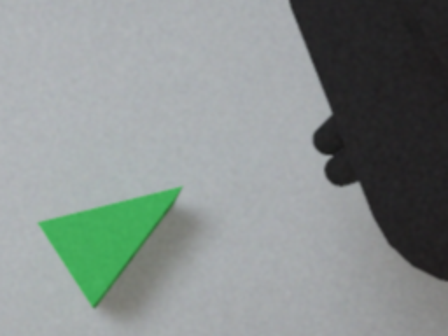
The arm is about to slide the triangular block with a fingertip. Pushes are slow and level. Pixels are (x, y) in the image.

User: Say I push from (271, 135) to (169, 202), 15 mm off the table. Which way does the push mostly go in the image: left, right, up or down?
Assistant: left

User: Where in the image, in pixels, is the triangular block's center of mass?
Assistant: (105, 243)

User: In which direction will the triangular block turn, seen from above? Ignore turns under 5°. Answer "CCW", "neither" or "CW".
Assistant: neither
